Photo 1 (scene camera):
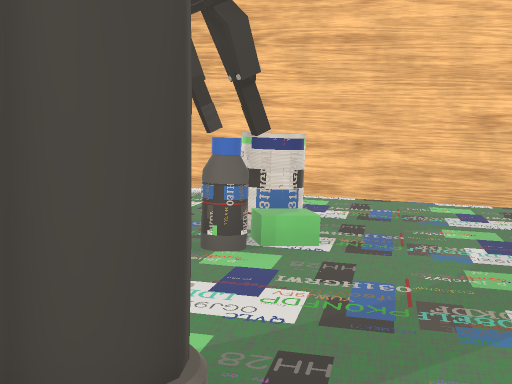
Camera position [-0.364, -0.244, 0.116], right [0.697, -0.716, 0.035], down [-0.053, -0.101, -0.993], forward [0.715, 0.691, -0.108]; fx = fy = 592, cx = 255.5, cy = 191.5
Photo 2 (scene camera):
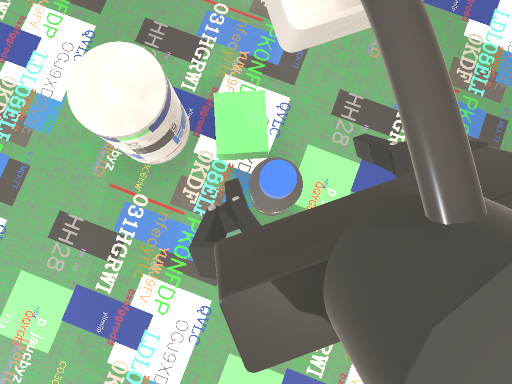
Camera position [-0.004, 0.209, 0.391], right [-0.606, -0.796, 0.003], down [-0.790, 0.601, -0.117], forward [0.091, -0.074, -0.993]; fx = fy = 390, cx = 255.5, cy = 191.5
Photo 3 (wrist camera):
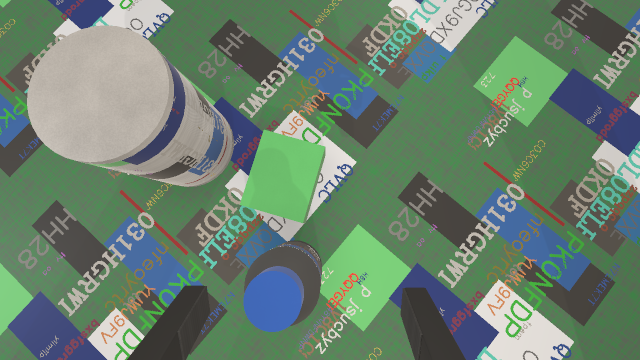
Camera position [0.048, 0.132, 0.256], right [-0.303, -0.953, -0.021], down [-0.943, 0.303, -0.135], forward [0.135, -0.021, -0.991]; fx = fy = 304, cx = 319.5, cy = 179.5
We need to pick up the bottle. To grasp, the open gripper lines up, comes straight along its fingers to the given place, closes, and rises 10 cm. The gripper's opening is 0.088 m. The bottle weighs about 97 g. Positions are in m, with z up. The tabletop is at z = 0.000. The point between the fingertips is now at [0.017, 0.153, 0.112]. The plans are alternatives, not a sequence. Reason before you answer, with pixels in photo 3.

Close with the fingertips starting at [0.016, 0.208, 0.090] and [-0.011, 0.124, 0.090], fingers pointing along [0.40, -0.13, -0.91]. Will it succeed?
Open fingertips: [207, 324] and [376, 326]
Their height above the table: 0.090 m
Way in: clear.
The fingers overlap it by 0.011 m from their tips.
They only catch its edge, so the first finger pushes it aside.
Answer: No.

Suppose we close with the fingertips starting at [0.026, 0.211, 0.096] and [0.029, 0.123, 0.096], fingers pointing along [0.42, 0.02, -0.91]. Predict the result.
Open fingertips: [191, 311] and [354, 251]
Their height above the table: 0.096 m
Way in: clear.
The fingers overlap it by 0.013 m from their tips.
Width at the pads: 0.027 m
Once gripped, the pads press on it head-on.
Weight: about 97 g
Center of mass: [288, 278]
The pads can hold that.
Answer: It's held firmly, and lifts cleanly.

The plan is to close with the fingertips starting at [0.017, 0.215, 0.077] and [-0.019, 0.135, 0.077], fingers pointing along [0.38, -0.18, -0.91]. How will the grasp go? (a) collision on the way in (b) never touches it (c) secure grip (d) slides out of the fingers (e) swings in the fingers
Open fingertips: [204, 318] and [359, 340]
Their height above the table: 0.077 m
Way in: clear.
The fingers overlap it by 0.003 m from their tips.
They meet a corner or a slope.
That's too steep for friction to hold.
Answer: d

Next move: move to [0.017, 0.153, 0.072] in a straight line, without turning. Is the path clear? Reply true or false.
Path of the gripper's tip: [304, 300] to [309, 282]
Height above the table: 0.112 m to 0.072 m
Nothing is in the way.
Answer: true
